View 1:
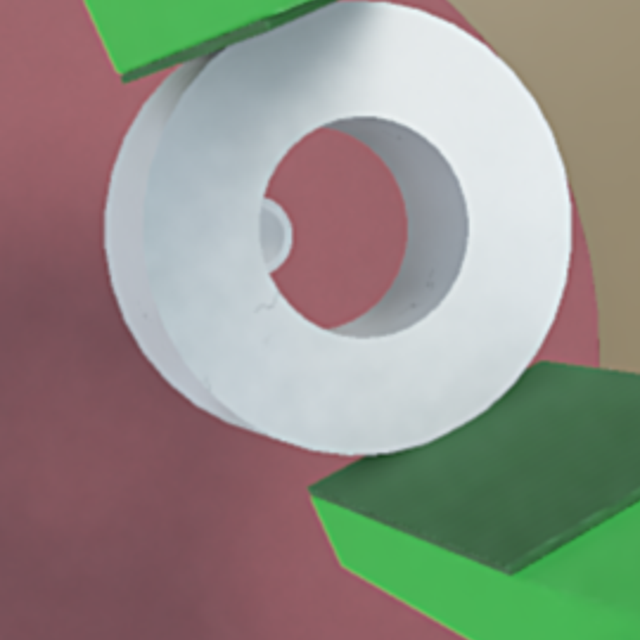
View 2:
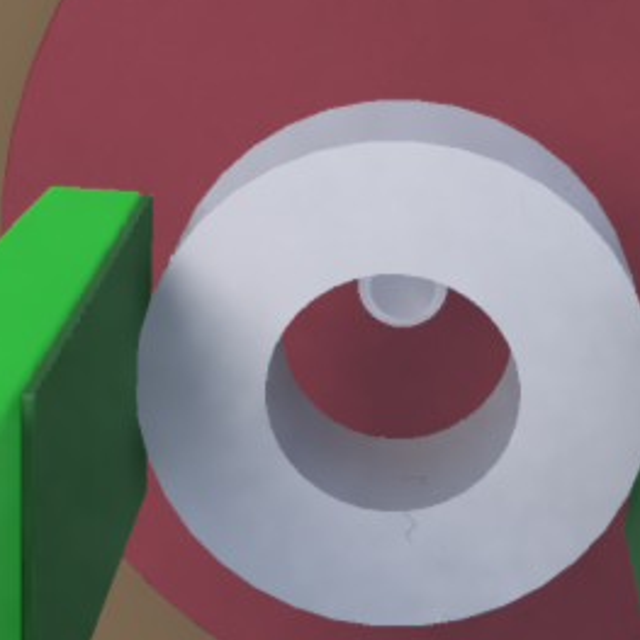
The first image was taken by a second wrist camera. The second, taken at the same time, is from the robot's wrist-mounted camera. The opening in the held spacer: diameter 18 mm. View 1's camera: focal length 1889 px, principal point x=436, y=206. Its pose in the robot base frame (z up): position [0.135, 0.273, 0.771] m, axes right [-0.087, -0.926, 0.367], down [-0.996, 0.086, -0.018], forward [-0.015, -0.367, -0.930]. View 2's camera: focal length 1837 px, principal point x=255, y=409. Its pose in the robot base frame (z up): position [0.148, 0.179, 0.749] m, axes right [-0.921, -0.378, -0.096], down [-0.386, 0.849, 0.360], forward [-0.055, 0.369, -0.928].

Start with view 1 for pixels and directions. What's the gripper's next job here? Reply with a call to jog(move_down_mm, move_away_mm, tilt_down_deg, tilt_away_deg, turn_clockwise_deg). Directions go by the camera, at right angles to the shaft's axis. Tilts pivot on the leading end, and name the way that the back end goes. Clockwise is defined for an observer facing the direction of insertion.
jog(0.6, -0.8, 0, 0, 0)
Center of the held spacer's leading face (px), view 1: x=312, y=228
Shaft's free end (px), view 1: x=256, y=236
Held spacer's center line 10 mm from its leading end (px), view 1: x=349, y=227
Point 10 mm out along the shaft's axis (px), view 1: x=287, y=235
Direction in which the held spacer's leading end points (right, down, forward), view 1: [-0.37, 0.02, 0.93]
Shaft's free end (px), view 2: x=402, y=288
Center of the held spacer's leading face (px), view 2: x=396, y=332
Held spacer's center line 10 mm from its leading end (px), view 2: x=393, y=375
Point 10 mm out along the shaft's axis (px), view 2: x=399, y=325
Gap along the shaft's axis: 14.7 mm
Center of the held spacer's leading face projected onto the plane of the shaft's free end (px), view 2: x=400, y=277
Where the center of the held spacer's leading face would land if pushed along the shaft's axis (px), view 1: x=264, y=229
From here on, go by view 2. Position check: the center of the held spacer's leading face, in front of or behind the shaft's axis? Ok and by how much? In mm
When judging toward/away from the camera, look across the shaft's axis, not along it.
In front, 1.0 mm
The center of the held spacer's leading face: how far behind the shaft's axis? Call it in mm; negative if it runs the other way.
-1.0
